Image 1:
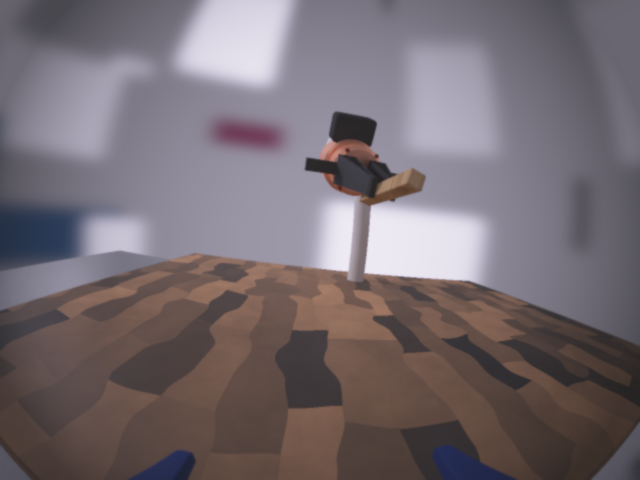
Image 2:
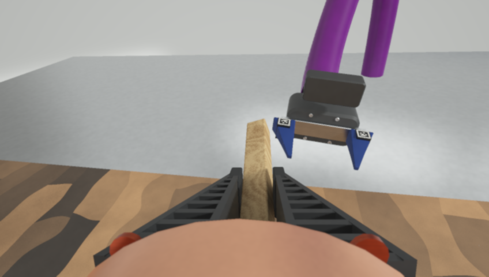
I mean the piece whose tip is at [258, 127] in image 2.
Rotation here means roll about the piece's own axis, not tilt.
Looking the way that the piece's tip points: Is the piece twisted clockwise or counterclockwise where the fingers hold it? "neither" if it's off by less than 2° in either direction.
Counterclockwise

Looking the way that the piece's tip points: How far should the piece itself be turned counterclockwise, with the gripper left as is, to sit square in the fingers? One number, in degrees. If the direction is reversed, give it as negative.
-16

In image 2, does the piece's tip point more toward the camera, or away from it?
Away

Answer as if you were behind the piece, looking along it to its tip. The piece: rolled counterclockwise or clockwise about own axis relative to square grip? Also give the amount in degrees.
16° counterclockwise

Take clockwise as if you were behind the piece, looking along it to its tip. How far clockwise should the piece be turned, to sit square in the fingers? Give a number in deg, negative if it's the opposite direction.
16
